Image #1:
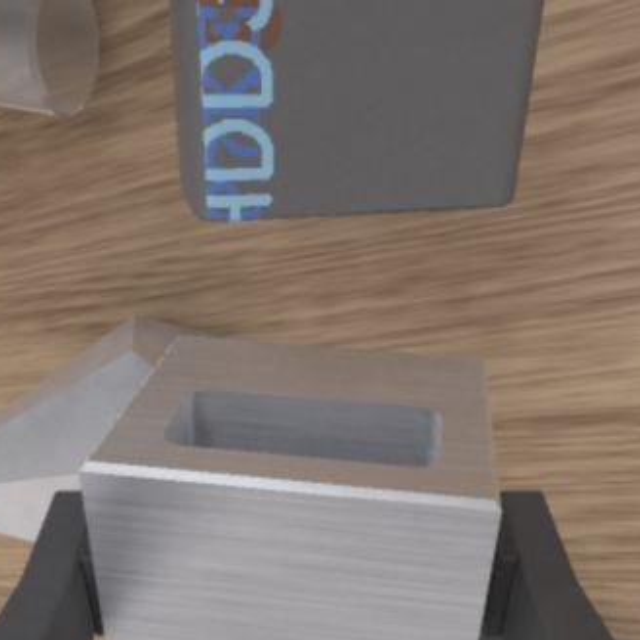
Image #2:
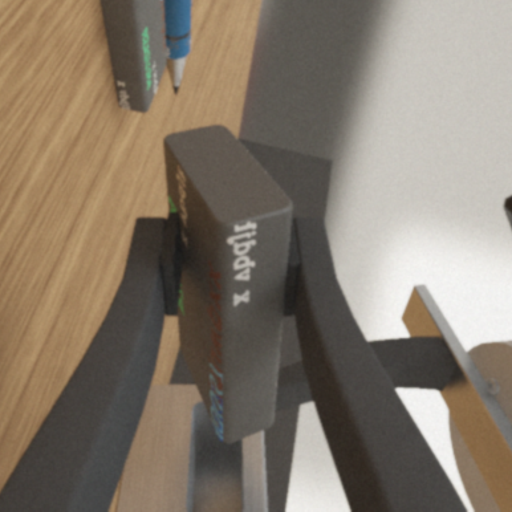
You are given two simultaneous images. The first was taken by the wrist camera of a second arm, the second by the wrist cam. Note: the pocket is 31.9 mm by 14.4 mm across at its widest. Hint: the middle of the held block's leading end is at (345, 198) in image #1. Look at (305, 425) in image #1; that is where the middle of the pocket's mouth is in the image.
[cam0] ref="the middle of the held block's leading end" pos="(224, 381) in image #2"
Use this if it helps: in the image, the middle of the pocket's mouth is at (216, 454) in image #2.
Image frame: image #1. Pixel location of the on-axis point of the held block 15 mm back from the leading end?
(353, 20)
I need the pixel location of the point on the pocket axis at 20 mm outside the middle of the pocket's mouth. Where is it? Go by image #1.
(308, 257)
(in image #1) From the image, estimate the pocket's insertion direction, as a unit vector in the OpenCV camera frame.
[-0.01, 0.85, 0.53]
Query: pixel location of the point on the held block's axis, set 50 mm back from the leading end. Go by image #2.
(222, 220)
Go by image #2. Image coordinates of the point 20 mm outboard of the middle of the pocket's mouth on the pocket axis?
(215, 411)
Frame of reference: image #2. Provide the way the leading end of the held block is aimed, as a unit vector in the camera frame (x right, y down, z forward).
[-0.01, 0.81, 0.59]
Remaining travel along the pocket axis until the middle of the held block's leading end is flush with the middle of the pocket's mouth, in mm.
27 mm
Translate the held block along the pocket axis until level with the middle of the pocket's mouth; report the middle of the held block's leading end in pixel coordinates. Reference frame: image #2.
(224, 440)
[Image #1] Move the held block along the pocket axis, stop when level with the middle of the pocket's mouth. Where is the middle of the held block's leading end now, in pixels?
(335, 437)
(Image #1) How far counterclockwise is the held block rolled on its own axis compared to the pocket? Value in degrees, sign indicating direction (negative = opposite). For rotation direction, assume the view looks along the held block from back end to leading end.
23
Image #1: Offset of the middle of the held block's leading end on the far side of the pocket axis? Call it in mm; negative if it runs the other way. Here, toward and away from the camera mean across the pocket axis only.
-3
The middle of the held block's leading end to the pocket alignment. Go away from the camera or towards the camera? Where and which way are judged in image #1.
away
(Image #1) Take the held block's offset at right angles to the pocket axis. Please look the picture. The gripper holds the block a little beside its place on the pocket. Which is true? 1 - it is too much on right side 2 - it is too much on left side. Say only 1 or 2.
1
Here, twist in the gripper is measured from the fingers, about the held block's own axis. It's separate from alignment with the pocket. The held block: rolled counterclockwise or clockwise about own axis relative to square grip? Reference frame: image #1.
counterclockwise
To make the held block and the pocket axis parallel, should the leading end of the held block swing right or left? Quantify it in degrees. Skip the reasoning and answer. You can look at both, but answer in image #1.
0 degrees
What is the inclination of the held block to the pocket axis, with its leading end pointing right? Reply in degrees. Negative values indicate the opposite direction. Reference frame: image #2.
0
